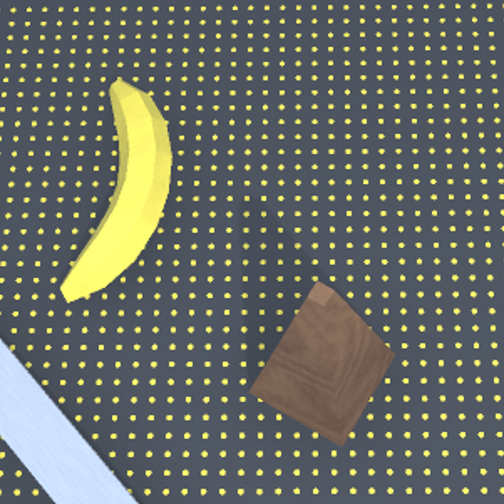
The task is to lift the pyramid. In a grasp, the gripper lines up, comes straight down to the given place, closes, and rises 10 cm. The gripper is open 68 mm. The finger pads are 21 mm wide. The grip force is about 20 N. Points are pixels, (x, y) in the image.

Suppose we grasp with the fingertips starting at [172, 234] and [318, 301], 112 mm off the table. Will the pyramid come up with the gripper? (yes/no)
no
